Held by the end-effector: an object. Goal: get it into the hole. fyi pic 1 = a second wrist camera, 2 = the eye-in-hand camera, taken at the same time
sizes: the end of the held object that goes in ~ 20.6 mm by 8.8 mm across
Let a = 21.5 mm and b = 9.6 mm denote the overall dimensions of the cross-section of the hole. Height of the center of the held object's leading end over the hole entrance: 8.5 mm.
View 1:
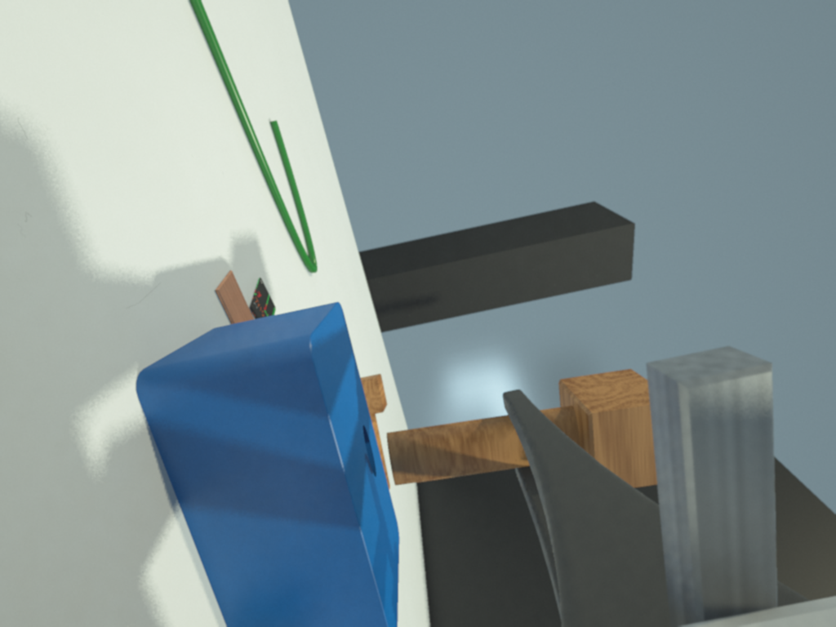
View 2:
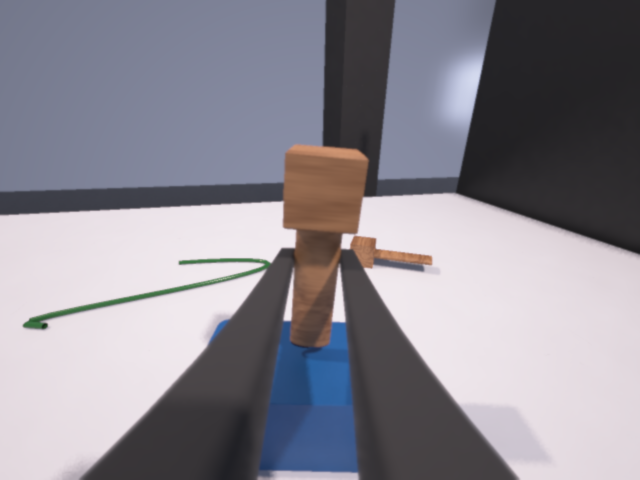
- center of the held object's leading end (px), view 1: [391, 459]
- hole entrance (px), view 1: [369, 451]
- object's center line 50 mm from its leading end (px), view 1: [530, 438]
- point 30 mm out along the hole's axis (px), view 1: [447, 435]
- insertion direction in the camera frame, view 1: [-0.98, 0.21, 0.02]
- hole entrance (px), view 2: [310, 342]
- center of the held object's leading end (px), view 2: [309, 340]
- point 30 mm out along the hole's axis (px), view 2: [310, 296]
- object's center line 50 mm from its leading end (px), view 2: [317, 253]
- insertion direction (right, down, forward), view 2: [-0.02, 0.92, 0.38]
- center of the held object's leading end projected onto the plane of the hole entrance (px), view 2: [309, 353]
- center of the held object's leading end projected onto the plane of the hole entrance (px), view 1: [367, 464]
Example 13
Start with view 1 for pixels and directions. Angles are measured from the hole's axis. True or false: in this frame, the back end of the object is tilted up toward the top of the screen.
False
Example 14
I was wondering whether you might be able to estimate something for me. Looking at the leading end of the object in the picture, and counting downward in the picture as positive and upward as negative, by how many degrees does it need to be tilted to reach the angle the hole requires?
+3°
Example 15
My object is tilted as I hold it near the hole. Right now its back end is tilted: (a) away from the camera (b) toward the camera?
a
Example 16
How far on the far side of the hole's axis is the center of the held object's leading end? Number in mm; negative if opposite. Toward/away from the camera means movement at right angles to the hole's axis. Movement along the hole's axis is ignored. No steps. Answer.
-7
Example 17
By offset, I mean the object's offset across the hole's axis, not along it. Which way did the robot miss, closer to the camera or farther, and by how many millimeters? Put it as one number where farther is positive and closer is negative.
-7 mm
